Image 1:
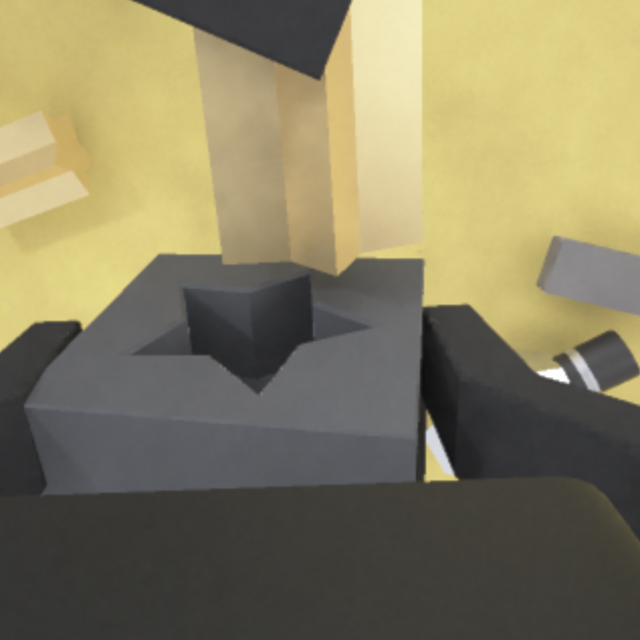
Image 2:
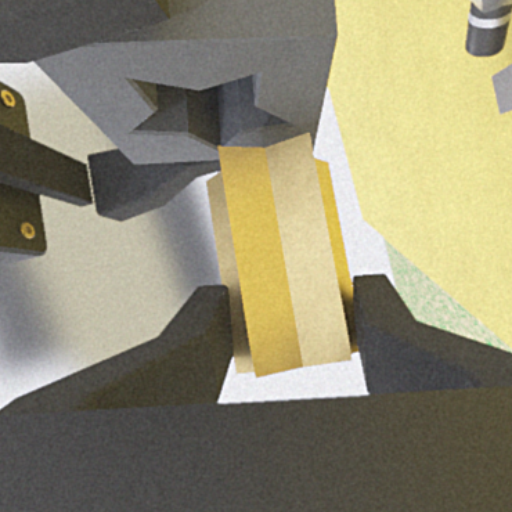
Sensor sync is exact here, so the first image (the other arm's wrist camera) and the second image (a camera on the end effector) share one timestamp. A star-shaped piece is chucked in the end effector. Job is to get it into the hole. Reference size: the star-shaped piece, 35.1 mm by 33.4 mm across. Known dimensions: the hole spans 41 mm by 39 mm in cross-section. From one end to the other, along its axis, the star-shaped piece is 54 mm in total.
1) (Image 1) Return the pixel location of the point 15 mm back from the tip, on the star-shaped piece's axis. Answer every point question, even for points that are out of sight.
(313, 161)
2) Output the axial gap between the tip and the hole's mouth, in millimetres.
8.7 mm
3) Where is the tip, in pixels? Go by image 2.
(266, 163)
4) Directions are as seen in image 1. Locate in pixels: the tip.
(318, 244)
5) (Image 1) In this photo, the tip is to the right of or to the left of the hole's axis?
Right
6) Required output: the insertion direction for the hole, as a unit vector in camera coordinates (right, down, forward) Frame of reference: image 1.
[0.07, 0.88, 0.46]
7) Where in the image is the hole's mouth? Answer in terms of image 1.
(250, 318)
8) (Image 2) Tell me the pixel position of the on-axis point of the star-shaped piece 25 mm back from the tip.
(282, 254)
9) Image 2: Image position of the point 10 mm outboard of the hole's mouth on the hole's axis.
(211, 157)
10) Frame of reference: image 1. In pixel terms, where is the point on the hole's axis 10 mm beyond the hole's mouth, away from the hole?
(245, 266)
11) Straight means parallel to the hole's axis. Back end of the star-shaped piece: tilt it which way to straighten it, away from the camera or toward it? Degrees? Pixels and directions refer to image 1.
Toward the camera, 6°
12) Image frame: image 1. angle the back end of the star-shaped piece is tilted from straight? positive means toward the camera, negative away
-6°
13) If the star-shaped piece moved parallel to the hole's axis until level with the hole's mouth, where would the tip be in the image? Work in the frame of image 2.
(264, 132)
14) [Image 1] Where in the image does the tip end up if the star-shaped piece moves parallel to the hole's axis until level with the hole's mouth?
(320, 287)
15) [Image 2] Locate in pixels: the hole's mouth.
(209, 117)
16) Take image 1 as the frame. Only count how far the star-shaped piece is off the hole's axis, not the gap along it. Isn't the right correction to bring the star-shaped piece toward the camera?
Yes
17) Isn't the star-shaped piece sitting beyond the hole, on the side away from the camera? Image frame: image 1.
Yes
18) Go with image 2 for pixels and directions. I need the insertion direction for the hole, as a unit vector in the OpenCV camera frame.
[-0.08, -0.99, 0.08]
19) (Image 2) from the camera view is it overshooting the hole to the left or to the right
to the right
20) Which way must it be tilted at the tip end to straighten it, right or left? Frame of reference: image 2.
right
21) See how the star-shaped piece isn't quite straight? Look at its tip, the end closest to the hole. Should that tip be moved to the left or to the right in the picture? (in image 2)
Right
